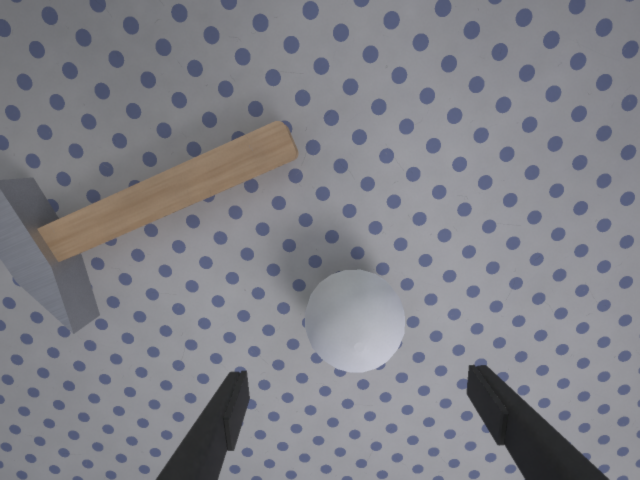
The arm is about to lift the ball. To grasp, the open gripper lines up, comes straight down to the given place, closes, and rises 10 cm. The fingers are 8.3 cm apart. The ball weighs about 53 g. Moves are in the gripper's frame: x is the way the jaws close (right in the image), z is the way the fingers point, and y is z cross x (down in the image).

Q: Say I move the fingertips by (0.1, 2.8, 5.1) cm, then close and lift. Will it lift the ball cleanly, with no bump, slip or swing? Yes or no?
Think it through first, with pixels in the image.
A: Open fingertips: (276, 365) and (426, 361)
Their height above the table: 3.6 cm
Way in: clear.
The fingers overlap it by 1.4 cm from their tips.
They meet a corner or a slope.
That's too steep for friction to hold.
Answer: No

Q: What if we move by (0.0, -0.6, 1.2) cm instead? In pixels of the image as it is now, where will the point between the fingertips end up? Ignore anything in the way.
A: (354, 348)

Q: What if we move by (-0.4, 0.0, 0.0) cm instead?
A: (346, 381)
